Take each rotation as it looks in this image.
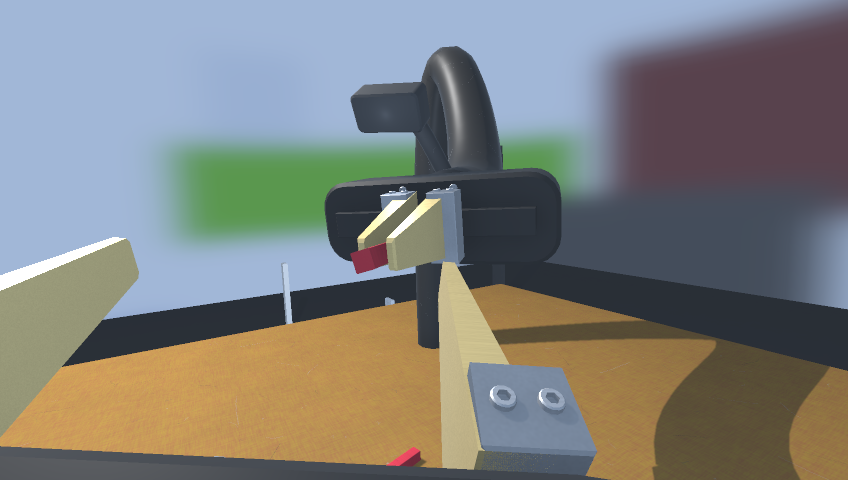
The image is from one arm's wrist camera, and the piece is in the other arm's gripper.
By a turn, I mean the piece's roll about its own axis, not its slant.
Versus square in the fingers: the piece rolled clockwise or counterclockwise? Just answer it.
Counterclockwise
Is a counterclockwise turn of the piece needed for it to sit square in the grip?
No
